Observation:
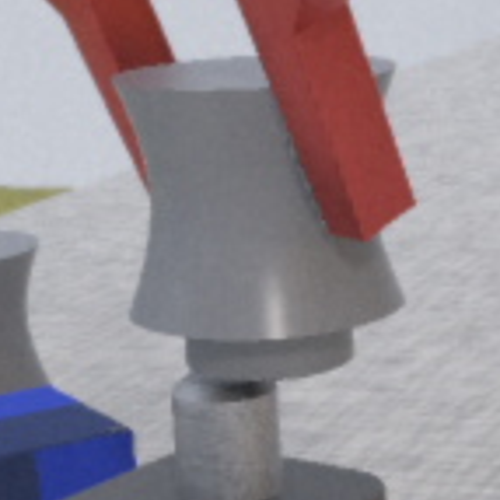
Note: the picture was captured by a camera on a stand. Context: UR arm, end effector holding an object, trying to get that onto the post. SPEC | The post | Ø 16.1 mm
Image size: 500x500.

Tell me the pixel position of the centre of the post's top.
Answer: (223, 375)
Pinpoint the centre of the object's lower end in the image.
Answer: (270, 358)
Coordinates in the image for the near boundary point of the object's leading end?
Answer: (273, 381)
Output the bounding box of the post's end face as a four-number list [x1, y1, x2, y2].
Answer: [183, 364, 263, 386]
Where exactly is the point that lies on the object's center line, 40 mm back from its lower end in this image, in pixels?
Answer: (255, 90)
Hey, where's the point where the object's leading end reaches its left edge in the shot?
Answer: (186, 363)
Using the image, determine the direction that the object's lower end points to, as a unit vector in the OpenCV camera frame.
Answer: [0.05, 0.97, 0.24]
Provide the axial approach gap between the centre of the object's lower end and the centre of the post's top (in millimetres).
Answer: 2.7 mm
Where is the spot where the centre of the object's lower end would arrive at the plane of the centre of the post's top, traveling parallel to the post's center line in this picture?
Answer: (271, 376)
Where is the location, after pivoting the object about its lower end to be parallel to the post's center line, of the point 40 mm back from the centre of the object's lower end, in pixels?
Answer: (254, 90)
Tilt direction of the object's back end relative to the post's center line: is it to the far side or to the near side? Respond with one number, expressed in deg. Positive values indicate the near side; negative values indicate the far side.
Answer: 0
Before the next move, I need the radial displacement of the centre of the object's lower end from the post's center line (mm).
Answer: 7.6 mm
